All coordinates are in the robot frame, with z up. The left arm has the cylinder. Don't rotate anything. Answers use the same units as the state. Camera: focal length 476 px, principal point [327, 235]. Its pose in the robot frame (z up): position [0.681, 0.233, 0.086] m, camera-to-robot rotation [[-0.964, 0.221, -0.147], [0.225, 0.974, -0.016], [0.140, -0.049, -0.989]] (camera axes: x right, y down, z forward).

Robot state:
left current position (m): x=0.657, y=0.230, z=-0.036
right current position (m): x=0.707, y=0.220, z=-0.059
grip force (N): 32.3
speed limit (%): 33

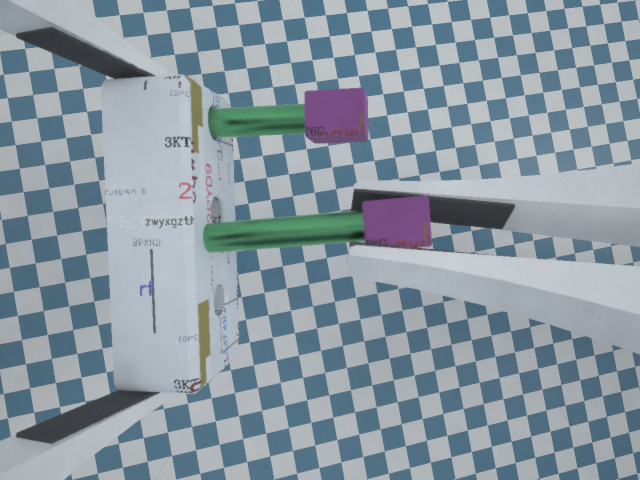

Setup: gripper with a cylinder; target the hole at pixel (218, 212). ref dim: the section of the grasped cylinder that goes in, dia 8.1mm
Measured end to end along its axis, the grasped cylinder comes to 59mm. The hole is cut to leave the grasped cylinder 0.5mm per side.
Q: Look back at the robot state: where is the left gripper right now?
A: x=0.657, y=0.230, z=-0.036
